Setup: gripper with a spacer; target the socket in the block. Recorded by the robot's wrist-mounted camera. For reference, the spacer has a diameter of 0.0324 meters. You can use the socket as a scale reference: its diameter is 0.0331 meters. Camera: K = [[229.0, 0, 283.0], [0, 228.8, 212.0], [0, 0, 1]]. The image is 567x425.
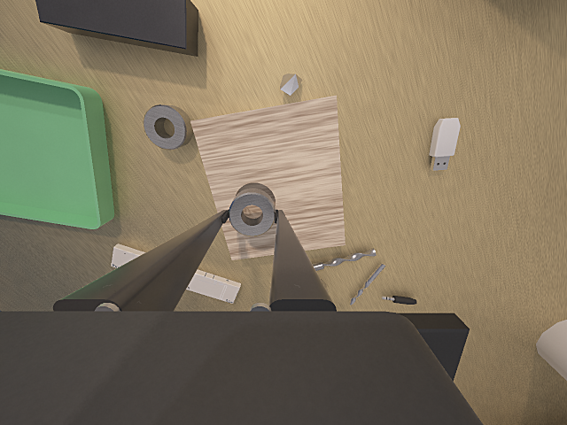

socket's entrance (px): (255, 202)
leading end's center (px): (253, 209)
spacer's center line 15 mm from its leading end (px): (252, 215)
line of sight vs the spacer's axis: 17°
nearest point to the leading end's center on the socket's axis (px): (253, 209)
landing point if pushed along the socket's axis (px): (255, 202)
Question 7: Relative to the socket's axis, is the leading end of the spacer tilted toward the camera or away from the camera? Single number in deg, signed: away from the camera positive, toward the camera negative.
7
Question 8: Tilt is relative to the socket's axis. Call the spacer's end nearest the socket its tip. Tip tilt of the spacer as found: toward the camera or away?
As found, the tip is tilted 7° away from the camera.
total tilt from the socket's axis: 7°
